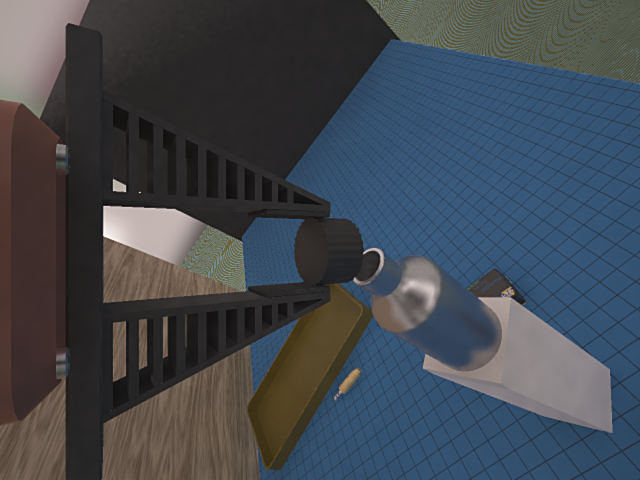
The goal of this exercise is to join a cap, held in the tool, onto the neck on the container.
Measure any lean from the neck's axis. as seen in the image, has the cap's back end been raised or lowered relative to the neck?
it's been lowered.
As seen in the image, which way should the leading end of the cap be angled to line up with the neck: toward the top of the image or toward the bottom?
bottom
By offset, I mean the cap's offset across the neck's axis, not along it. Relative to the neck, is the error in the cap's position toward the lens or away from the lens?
Away from the lens
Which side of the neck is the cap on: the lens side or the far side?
the far side
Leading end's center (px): x=343, y=250
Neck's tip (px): x=366, y=265
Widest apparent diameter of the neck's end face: 42 px
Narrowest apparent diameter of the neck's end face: 26 px
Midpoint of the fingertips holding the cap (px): x=318, y=251
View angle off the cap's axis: 53.9°
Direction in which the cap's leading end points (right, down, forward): [0.85, 0.00, 0.53]
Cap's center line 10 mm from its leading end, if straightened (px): x=321, y=235
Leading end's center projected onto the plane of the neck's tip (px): x=364, y=265
